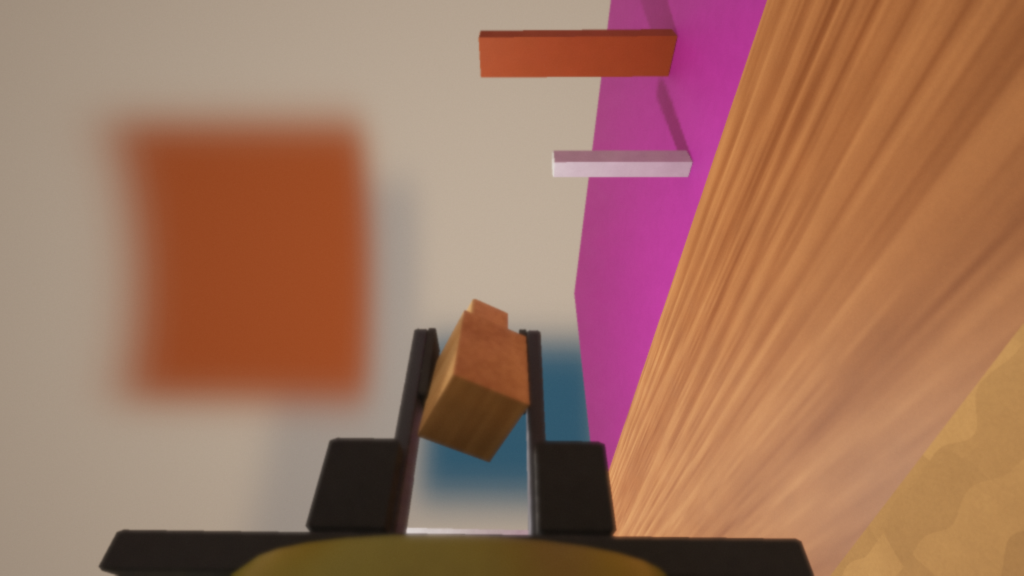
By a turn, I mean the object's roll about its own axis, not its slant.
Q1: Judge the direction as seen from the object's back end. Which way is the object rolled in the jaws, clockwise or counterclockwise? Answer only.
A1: clockwise

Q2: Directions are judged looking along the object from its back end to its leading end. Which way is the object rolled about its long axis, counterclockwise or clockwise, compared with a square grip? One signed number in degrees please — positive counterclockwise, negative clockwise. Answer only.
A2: -26
